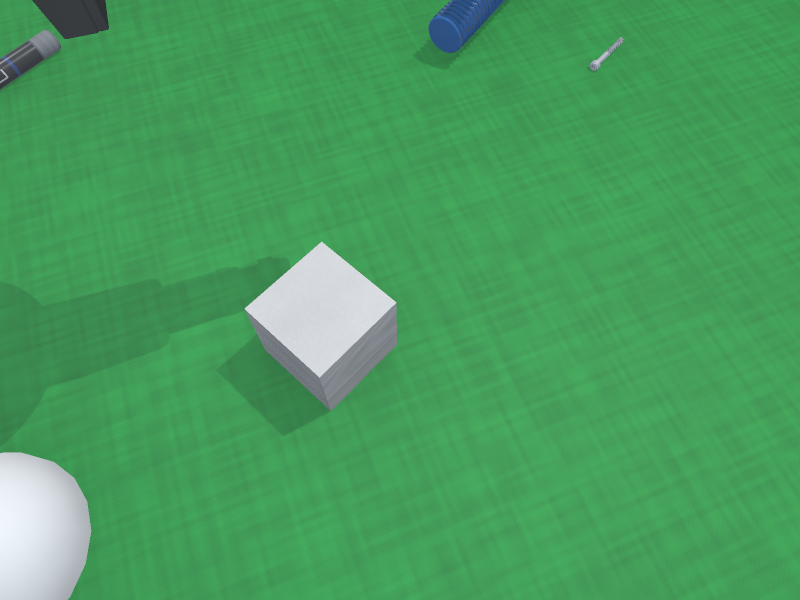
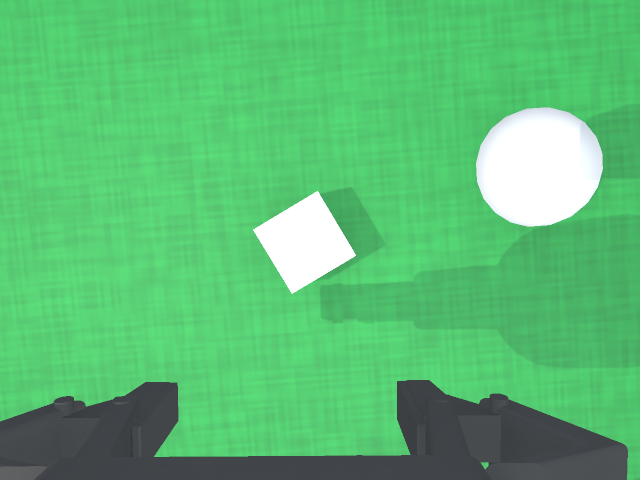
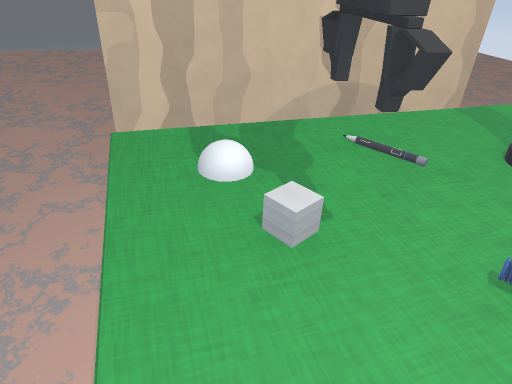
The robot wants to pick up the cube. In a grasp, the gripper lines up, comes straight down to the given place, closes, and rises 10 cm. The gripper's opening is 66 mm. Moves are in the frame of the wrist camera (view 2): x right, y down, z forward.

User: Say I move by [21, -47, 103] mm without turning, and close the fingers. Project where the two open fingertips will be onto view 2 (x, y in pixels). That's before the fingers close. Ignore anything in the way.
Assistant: [278, 243] and [404, 242]

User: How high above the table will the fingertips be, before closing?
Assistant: 20 mm

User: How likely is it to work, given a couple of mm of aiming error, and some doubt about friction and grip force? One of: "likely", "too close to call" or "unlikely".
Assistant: unlikely

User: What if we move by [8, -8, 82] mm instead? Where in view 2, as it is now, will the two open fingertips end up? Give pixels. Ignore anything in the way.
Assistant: [247, 325] and [385, 324]

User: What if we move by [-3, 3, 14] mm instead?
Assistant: [183, 396] and [381, 395]
